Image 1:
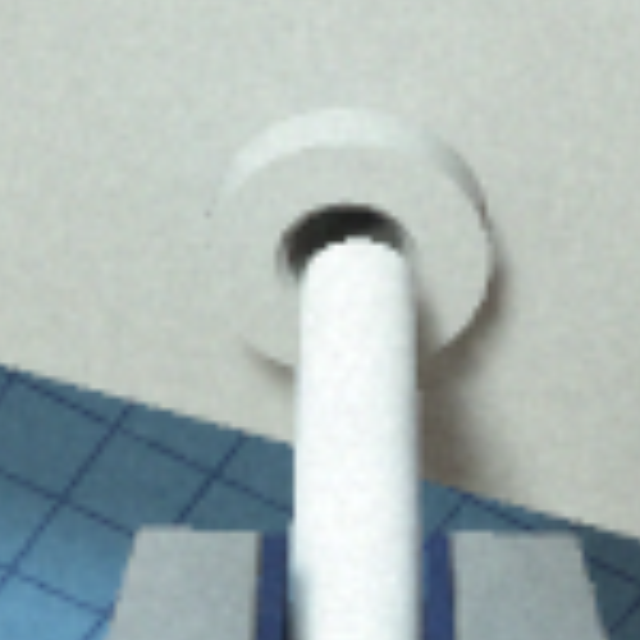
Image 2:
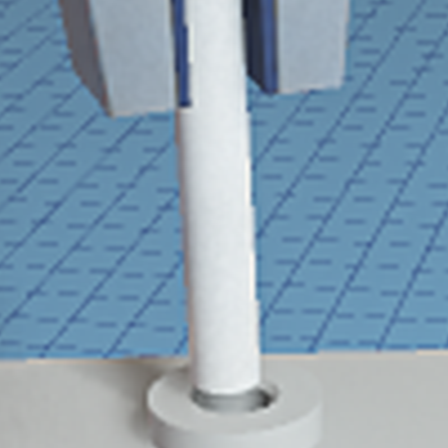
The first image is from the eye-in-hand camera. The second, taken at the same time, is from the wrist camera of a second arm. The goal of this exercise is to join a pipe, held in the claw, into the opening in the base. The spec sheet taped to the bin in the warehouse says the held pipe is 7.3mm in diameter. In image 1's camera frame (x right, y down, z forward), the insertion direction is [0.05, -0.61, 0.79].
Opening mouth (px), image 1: (347, 264)
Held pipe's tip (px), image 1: (358, 286)
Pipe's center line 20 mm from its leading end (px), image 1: (356, 485)
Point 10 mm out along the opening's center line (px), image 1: (344, 356)
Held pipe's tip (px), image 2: (225, 378)
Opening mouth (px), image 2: (234, 394)
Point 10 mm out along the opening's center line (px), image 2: (230, 306)
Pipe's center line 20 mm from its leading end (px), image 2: (215, 199)
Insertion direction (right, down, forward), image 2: [0.05, 0.91, 0.42]
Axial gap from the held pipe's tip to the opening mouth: 2 mm
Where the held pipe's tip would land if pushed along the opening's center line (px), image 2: (226, 392)
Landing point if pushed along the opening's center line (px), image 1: (358, 272)
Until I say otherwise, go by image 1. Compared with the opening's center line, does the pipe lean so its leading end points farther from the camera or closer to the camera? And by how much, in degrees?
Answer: 0.0°
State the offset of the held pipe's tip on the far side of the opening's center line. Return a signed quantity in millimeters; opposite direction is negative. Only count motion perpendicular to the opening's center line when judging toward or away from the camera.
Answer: 1
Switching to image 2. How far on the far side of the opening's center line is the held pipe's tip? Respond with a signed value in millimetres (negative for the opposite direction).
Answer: 0
